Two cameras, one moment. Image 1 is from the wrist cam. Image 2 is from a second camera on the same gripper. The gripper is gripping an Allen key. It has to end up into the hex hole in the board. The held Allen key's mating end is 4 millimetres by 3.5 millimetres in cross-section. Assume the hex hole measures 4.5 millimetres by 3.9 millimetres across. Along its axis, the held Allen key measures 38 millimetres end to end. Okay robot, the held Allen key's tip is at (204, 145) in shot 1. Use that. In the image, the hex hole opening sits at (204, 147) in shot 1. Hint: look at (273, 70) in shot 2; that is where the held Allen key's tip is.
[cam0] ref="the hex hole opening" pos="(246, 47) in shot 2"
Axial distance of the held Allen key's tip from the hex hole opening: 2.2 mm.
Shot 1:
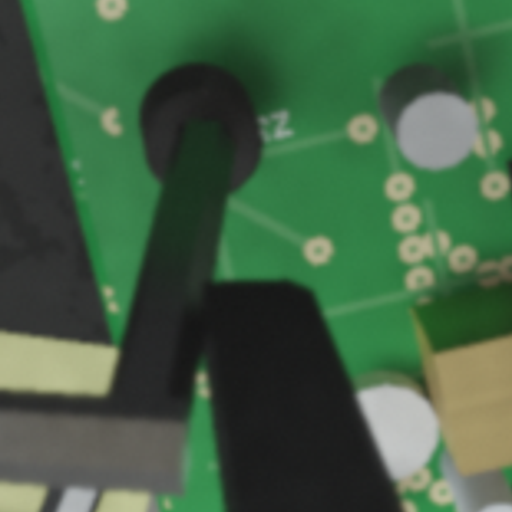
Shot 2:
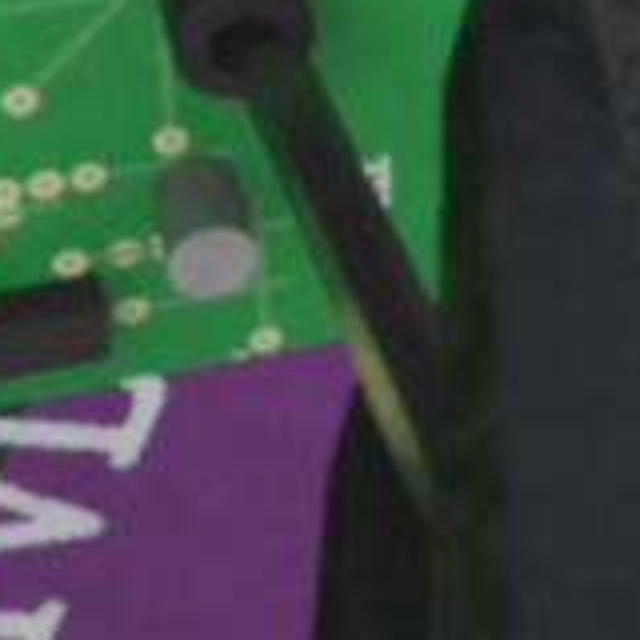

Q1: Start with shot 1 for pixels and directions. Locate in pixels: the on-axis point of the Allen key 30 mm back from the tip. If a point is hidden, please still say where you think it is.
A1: (153, 380)
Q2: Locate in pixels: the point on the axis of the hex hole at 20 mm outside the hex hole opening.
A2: (241, 283)
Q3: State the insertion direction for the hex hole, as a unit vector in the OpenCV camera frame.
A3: [-0.04, -0.25, 0.97]
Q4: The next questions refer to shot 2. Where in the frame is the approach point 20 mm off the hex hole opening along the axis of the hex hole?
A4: (329, 324)
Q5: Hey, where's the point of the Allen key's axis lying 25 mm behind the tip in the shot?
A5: (407, 360)
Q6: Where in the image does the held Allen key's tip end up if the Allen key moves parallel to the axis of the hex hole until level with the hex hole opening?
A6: (265, 44)
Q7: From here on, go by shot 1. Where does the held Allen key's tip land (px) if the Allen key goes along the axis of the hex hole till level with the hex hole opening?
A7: (200, 133)
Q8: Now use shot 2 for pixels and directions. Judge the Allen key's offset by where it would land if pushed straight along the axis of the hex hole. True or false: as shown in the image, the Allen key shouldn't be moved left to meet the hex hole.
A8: False
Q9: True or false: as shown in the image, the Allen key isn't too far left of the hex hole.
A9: True
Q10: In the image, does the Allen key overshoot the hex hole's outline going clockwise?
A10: Yes.
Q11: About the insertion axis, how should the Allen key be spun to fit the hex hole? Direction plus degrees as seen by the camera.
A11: CCW 13.3°
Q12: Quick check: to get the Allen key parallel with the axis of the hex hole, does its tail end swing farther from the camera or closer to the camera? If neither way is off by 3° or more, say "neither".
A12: Farther
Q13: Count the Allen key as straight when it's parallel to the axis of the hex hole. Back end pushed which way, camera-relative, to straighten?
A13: Away from the camera.
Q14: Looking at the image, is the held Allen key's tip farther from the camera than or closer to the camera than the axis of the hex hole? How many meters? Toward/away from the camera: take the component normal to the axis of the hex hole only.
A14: Farther, 0.0002 m
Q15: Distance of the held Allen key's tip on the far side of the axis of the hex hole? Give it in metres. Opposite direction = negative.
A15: 0.0002
